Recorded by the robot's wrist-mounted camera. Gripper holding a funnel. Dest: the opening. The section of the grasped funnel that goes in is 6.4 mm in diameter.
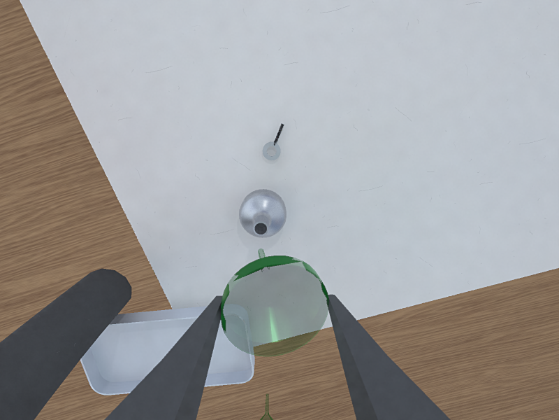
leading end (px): (260, 251)
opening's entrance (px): (260, 228)
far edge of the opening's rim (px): (260, 234)
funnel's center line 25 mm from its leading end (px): (264, 265)
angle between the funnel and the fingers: 10°
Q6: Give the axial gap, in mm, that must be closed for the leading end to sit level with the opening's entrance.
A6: Unclear from this far: probably 39 to 68 mm. A closer look would help.
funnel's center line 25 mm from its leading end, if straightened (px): (259, 265)
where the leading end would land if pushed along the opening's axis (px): (263, 227)
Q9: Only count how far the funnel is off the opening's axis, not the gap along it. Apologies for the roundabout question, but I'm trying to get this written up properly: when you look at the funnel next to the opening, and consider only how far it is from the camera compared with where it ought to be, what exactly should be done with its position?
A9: Move it farther from the camera
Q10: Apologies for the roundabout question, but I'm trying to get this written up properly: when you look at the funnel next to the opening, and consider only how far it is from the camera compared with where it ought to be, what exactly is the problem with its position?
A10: It's too close to the camera
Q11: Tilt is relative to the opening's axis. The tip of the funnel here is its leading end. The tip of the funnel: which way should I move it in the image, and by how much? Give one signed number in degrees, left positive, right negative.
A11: -10°
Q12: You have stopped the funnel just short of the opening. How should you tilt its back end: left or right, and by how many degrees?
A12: Left, 10°
